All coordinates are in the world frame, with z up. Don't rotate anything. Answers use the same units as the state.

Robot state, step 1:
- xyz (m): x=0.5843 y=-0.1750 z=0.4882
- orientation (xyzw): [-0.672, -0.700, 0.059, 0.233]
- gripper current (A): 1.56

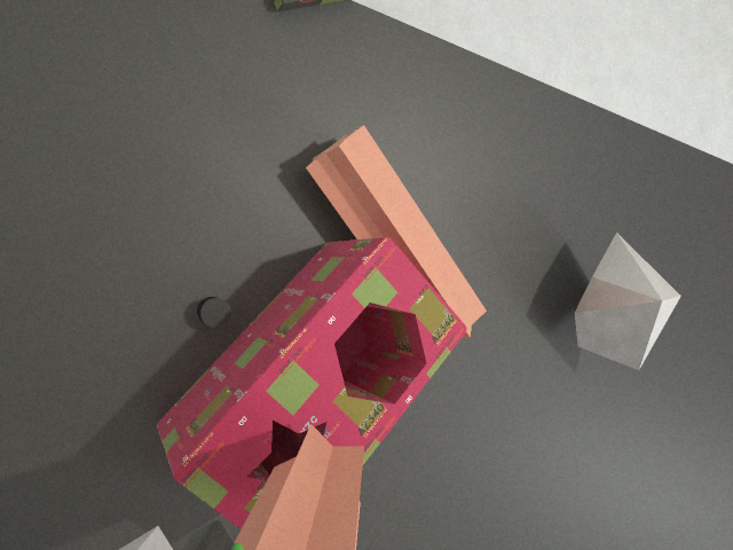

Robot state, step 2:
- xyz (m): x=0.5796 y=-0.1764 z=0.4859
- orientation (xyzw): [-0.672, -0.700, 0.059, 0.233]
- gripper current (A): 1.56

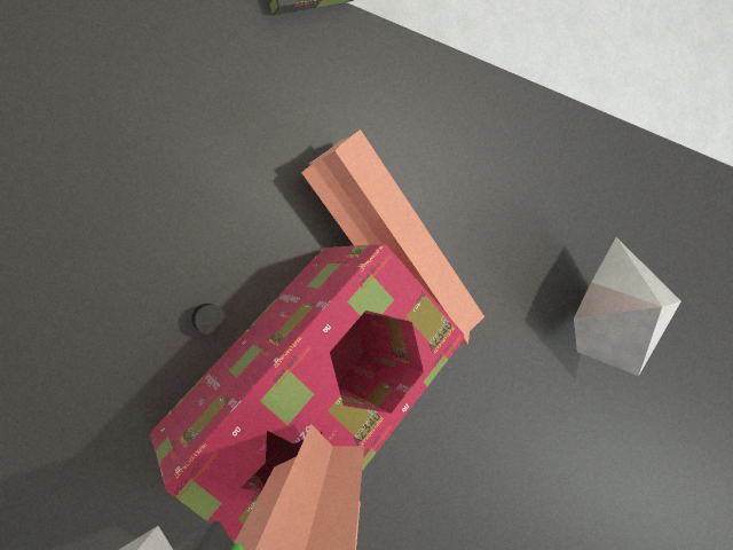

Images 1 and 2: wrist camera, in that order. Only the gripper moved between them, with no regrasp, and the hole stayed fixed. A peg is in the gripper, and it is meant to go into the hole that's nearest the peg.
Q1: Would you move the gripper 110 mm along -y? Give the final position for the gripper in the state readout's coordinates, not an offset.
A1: x=0.5796 y=-0.2864 z=0.4859
